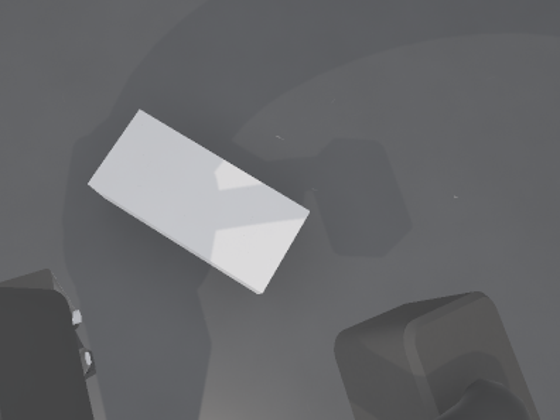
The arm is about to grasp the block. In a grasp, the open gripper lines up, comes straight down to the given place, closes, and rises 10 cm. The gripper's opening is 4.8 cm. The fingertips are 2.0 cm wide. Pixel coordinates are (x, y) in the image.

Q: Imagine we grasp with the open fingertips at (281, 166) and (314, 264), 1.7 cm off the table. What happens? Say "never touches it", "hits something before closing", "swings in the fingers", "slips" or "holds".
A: slips
